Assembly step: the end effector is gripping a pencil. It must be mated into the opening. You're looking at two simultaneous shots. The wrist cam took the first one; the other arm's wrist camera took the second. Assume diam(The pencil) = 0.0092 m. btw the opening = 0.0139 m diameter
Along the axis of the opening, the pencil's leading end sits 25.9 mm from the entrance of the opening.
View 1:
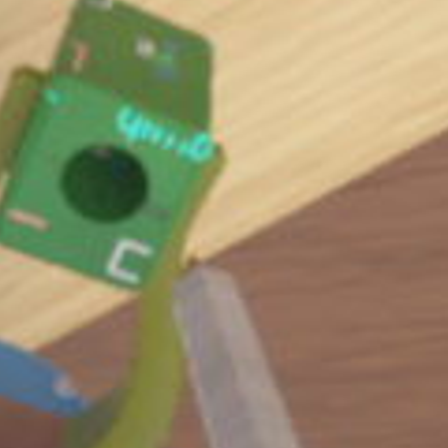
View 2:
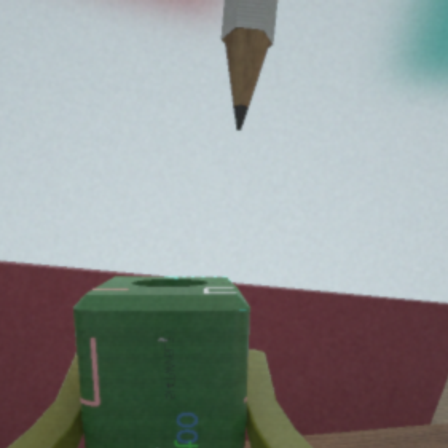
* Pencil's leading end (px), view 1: x=190, y=257
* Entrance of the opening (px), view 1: x=105, y=184
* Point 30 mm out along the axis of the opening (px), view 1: x=86, y=280
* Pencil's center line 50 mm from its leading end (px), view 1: x=247, y=429
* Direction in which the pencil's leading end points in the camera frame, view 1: [-0.27, -0.37, 0.89]
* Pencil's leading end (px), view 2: x=238, y=129
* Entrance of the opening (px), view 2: x=169, y=282
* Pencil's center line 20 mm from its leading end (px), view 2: x=250, y=5
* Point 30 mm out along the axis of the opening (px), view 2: x=166, y=92
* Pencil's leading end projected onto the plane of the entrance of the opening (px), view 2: x=235, y=278
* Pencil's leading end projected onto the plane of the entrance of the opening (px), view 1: x=195, y=177
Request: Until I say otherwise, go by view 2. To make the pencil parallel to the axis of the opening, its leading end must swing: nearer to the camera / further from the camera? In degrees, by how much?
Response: Further, 10°
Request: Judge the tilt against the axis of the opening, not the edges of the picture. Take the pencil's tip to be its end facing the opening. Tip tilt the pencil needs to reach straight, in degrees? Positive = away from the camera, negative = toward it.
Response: +10°
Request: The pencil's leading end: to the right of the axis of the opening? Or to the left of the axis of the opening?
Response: Right
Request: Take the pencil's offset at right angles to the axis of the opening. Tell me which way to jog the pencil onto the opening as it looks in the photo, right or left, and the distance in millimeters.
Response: Left, 12 millimeters
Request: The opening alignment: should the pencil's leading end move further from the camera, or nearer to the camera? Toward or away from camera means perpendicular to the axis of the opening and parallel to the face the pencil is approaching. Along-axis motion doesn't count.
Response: Nearer
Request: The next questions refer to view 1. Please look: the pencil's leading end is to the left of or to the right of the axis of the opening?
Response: Right
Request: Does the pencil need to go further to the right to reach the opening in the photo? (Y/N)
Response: N
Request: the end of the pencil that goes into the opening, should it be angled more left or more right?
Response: right
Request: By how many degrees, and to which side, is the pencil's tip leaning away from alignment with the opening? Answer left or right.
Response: 8 degrees, left
